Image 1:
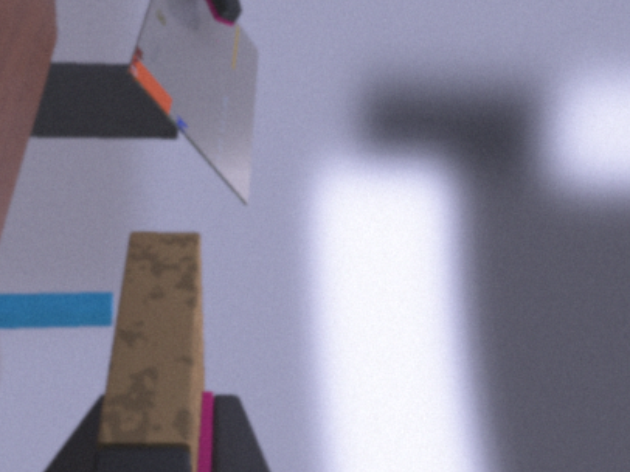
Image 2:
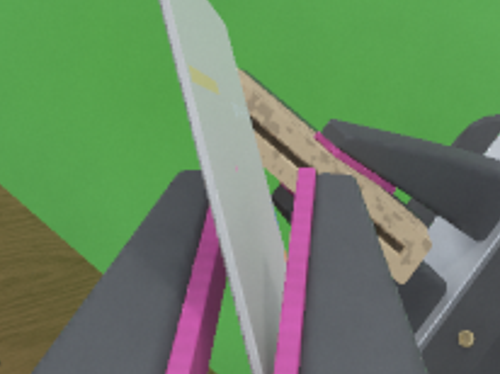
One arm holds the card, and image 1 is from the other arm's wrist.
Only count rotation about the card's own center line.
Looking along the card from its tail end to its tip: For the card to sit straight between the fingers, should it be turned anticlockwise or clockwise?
Clockwise

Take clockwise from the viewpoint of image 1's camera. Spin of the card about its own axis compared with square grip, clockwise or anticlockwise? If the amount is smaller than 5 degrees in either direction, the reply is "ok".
Clockwise

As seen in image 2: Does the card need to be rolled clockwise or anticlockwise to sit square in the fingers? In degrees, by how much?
18 degrees clockwise
